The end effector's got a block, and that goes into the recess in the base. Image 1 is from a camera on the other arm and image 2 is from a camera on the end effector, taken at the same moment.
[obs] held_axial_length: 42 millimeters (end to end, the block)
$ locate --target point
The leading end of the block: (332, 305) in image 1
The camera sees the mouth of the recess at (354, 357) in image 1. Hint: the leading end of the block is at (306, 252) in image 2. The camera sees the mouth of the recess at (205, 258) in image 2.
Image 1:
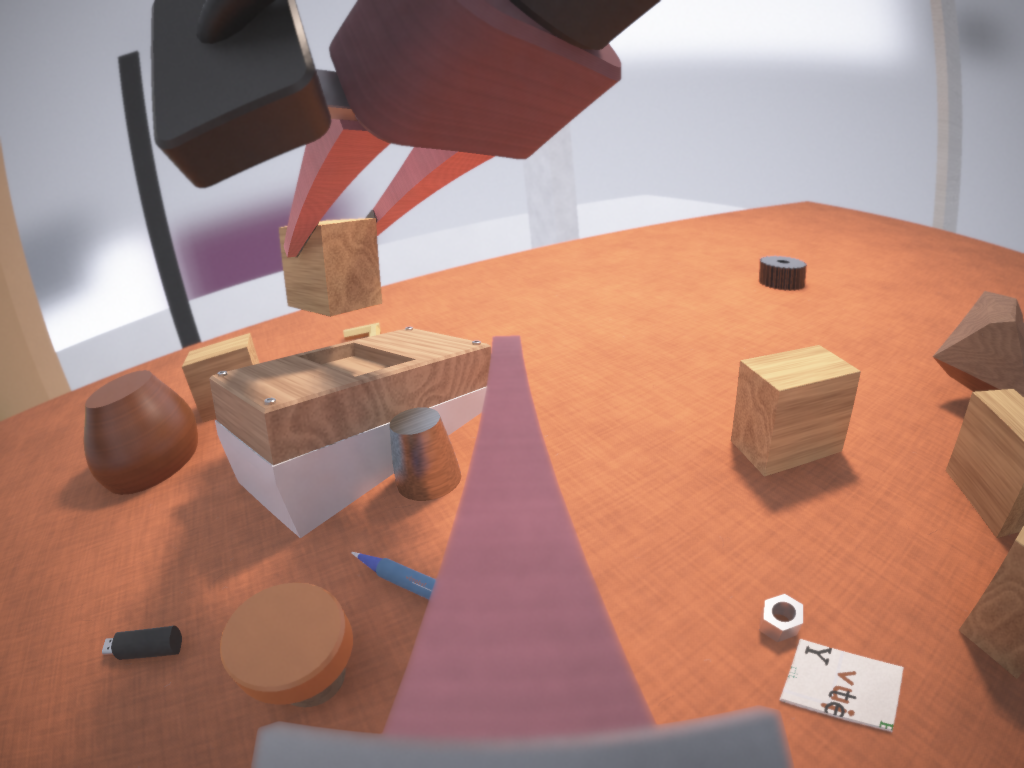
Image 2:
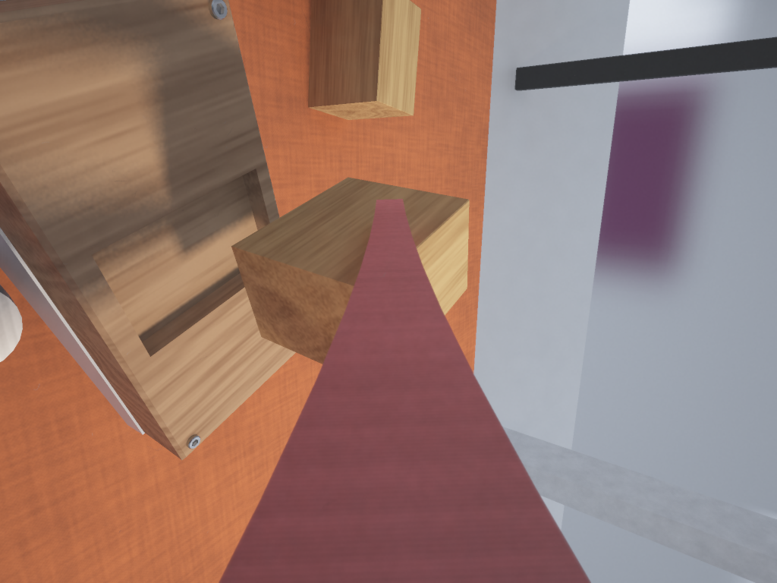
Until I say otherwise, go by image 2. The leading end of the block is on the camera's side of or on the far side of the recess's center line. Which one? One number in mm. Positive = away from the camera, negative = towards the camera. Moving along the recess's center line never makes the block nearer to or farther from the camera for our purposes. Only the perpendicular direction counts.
12.0
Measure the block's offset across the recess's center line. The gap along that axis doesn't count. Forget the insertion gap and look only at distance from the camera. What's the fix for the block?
Move it toward the camera.
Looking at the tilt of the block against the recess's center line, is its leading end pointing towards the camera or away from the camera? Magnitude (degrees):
3° away
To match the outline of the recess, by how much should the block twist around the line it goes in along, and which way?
Anticlockwise, 2°.
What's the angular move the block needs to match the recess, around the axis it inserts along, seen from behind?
2 degrees counterclockwise
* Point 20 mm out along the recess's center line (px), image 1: (351, 317)
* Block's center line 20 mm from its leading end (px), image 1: (328, 266)
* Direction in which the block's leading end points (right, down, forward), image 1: [0.02, 0.93, 0.36]
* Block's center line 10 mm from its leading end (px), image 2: (331, 260)
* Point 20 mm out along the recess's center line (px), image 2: (252, 278)
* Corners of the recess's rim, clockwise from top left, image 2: (91, 254), (255, 168), (279, 261), (150, 356)
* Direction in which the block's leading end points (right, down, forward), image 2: [-0.84, -0.27, 0.47]
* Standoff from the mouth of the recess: 24.6 mm
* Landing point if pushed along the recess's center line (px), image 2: (248, 231)
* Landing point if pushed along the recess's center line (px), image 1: (336, 351)
